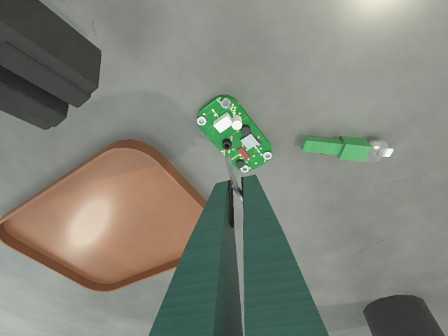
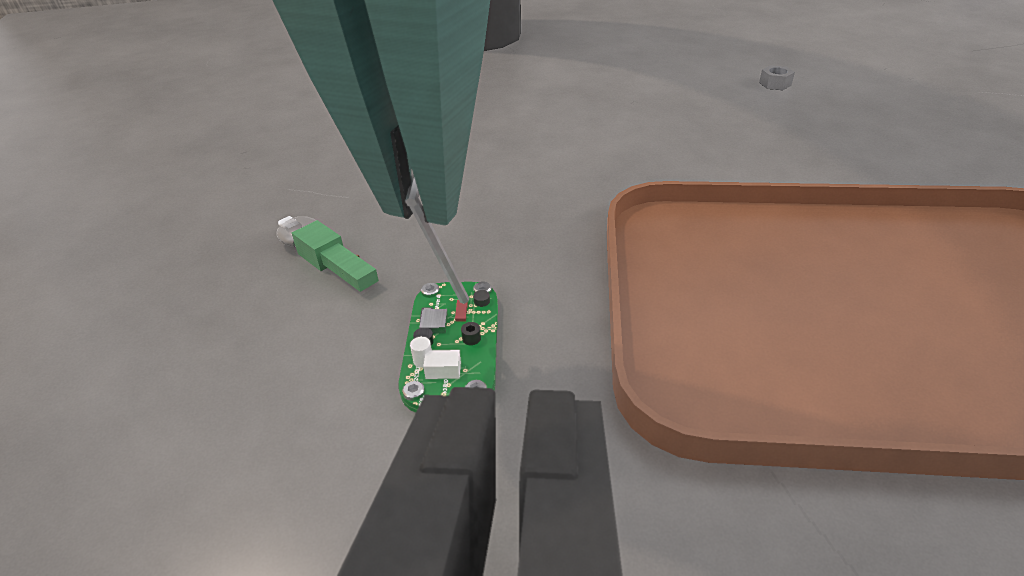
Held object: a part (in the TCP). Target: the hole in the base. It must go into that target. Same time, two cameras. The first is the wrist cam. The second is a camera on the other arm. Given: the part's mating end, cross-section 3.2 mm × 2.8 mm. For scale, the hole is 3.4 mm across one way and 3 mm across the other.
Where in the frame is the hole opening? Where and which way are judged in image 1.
(226, 146)
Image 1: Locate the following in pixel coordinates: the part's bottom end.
(226, 155)
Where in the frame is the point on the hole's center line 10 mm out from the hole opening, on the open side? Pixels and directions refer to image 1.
(226, 154)
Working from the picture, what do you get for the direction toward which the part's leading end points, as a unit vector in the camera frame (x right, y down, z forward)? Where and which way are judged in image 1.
[-0.09, -0.39, 0.92]
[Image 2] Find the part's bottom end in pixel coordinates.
(464, 300)
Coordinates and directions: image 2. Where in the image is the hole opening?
(470, 328)
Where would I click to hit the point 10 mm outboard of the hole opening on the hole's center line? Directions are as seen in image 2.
(468, 305)
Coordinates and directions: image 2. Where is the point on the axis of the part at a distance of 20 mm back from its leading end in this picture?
(442, 257)
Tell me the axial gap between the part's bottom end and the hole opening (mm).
12.8
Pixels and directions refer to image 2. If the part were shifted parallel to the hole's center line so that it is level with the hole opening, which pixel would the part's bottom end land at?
(468, 329)
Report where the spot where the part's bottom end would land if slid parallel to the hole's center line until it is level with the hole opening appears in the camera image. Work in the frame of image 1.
(227, 144)
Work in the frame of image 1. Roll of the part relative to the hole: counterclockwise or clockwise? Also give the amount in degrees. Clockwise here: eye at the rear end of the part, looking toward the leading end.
Can't tell exactly from this view: probably between 12 degrees clockwise and 17 degrees counterclockwise. I'd look again from closer, or from another side.
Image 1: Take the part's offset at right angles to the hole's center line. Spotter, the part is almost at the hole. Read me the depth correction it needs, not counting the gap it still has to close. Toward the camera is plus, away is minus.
-0.9 mm
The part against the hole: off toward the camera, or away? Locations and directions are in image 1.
toward the camera
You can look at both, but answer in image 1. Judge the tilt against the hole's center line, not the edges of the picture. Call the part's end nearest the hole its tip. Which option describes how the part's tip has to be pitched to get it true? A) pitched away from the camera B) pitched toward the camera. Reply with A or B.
B
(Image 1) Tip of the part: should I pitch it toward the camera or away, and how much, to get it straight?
Toward, 15°
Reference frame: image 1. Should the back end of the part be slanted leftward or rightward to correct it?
It should be slanted leftward.
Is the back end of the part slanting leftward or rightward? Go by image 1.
It slants rightward.
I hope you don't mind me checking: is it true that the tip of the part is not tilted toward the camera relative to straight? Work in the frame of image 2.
Yes
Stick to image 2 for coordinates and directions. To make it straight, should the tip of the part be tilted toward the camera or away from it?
The tip should be tilted 6° toward the camera.
